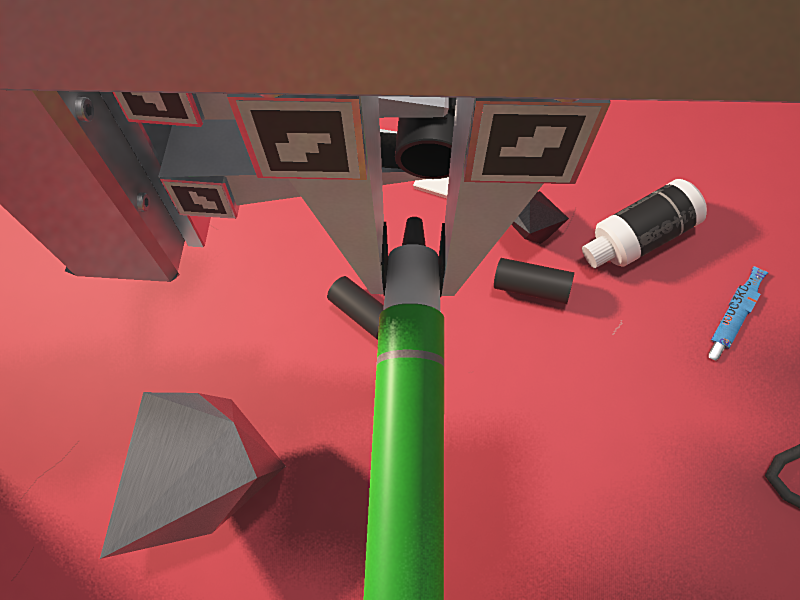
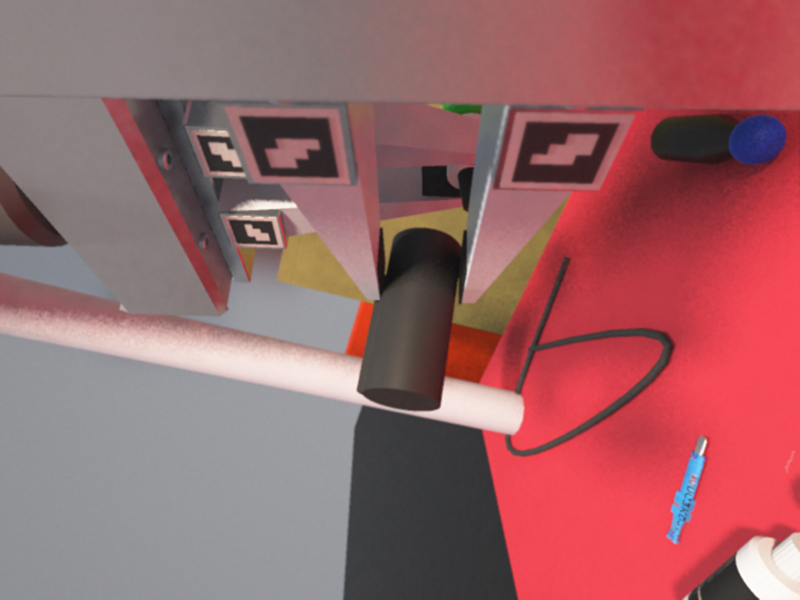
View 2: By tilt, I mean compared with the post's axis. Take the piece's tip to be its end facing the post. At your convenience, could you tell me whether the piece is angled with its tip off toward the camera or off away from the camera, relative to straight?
Toward

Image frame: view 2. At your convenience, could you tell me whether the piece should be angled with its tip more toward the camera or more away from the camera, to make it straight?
Away

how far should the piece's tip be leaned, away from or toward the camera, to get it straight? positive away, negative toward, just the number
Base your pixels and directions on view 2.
+1.9°

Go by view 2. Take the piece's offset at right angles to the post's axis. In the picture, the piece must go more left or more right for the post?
More right

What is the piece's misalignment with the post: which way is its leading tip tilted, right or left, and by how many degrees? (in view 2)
Right, 6.9 degrees

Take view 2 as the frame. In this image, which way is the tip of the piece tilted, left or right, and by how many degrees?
Right, 6.9 degrees

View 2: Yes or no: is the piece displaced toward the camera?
No

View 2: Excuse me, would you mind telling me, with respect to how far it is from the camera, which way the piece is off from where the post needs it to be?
Too far from the camera

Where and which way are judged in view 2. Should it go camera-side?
Yes.
